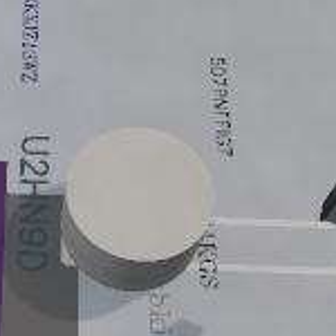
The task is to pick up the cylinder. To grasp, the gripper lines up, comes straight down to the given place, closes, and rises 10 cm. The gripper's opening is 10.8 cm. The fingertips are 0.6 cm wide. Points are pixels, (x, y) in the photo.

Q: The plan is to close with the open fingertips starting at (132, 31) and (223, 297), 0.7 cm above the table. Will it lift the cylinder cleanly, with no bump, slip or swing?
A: No
